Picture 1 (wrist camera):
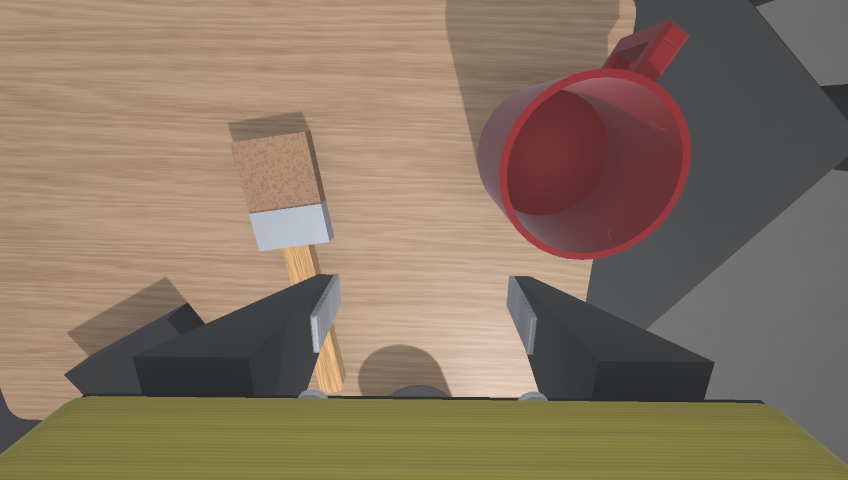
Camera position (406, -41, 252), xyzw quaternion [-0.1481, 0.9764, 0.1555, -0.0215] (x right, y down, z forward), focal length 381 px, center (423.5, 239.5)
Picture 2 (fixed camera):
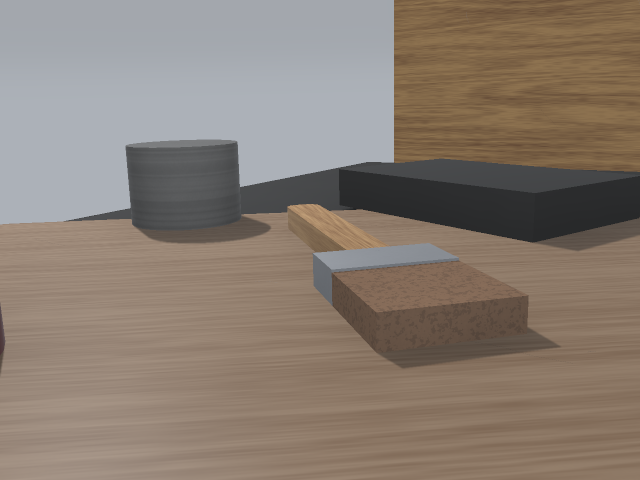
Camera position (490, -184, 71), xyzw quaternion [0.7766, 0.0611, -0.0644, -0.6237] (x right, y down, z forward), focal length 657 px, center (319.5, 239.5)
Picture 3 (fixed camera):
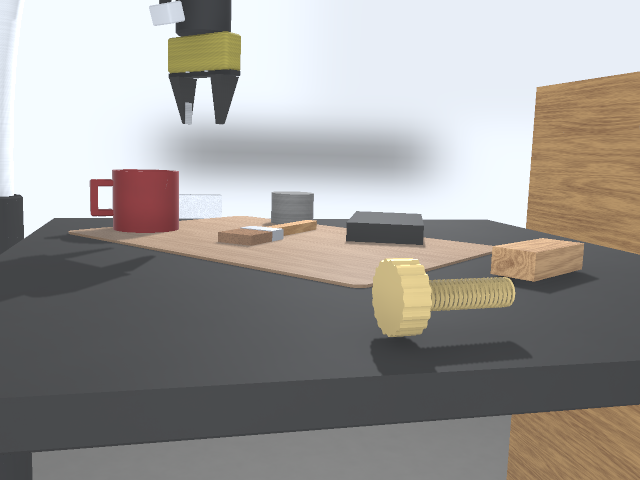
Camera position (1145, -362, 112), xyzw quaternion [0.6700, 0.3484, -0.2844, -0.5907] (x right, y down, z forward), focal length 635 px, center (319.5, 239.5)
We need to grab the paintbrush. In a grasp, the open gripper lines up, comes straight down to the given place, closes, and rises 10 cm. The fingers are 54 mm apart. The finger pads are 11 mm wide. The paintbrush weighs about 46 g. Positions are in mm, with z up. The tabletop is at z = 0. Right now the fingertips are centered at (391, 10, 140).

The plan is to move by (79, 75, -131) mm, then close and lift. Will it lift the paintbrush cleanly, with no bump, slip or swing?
Yes

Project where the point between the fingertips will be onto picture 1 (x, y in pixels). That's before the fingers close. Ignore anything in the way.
(283, 270)

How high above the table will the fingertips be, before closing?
9 mm
